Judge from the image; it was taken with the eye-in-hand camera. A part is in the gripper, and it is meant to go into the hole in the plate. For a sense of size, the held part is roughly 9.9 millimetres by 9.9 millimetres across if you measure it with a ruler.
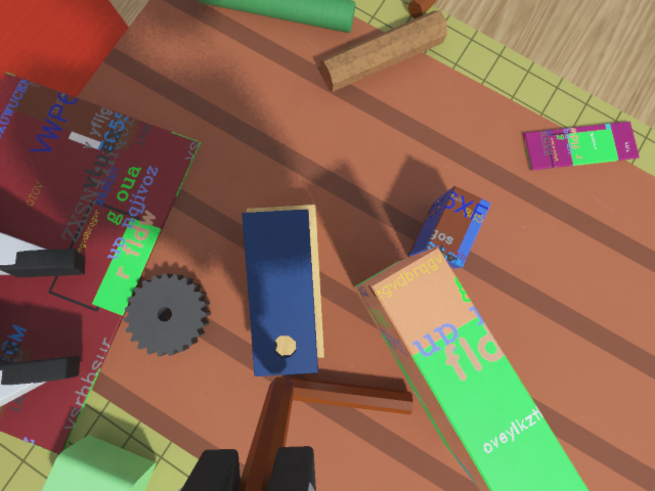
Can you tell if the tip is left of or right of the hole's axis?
right

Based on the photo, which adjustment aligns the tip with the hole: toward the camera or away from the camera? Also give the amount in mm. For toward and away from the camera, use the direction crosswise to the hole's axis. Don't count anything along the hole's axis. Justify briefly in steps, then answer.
Tip at (281, 388), hole at (284, 347)
Gap along the axis ≈ 11.5 mm
Pushed straight in, it lands at (284, 375)
Its miss has a component of 27.8 px away from the camera
Scale that way ≈ 2.13 px/mm
Offset = 27.8 / 2.13 = 13.1 mm
So: toward, 13.1 mm

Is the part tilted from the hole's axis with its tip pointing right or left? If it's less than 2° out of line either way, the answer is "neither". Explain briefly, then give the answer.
Tip at (281, 388)
50 mm back along its center line: (260, 481)
If it were straight, that would be at (260, 481)
The difference has a component of 0.0 px right
At about 3.68 px/mm, that's 0.0 / 3.68 = 0.0 mm
Its tail end leans asin(0.0 / 50) = 0° that way
So: neither

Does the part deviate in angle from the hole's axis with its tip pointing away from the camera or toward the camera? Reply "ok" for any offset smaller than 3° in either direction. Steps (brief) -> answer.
If it were straight, the part would be seen about 28° from end-on
It's seen about 28° from end-on
Its tail end leans 28 - 28 = 0°
So: ok

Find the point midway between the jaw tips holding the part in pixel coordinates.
(260, 480)

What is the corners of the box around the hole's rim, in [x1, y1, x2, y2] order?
[273, 335, 296, 358]

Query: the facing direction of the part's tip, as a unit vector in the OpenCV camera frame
[-0.02, -0.08, 1.00]

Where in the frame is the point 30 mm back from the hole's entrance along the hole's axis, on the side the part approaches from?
(275, 378)
